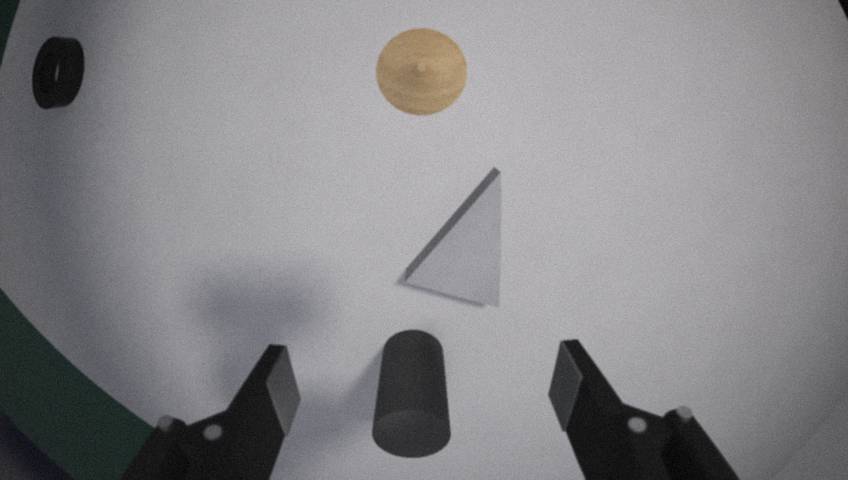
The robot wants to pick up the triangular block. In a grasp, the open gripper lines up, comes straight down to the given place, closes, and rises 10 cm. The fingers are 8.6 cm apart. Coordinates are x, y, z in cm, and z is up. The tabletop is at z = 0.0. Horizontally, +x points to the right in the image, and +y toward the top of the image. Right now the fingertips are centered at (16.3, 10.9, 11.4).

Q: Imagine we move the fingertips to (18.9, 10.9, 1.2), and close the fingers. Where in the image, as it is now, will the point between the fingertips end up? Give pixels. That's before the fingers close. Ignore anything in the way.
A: (468, 254)

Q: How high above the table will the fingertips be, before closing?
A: 1.2 cm

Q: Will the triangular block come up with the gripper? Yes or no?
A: Yes

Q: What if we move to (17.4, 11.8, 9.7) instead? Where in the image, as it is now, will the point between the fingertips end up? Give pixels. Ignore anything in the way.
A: (454, 323)

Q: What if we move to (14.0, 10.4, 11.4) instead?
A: (352, 385)

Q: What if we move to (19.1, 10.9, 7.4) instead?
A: (490, 311)

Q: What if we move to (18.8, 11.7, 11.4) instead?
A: (504, 354)

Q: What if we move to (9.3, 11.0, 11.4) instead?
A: (222, 360)

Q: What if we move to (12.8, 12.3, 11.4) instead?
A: (308, 338)
